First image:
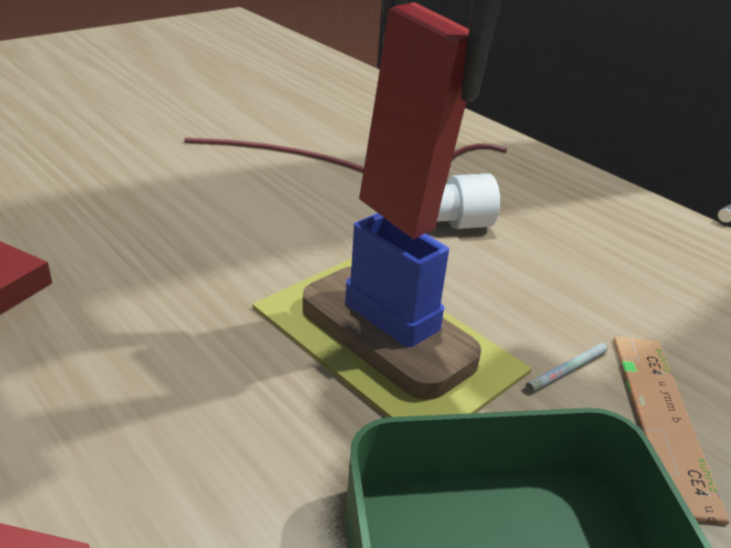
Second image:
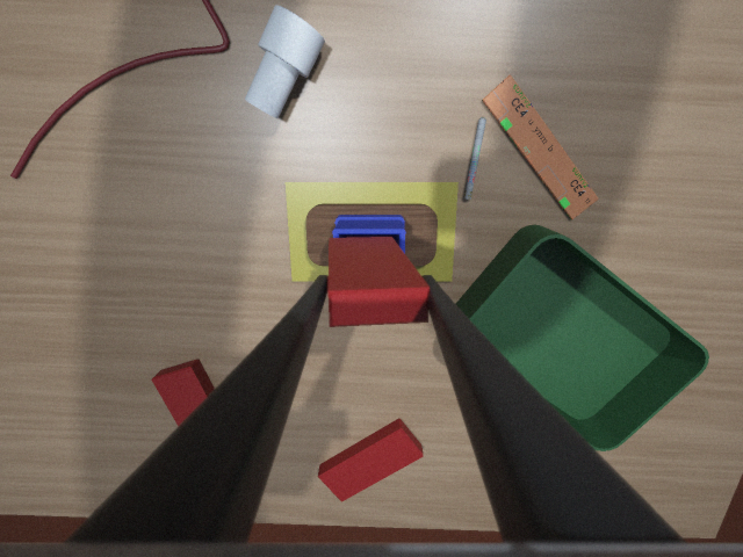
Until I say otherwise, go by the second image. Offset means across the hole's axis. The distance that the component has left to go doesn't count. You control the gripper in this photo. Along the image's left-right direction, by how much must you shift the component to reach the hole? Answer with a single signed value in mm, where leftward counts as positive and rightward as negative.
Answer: -5.0 mm
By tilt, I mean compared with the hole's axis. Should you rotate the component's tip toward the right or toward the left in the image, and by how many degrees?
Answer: Toward the right, 6°
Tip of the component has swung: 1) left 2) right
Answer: 1
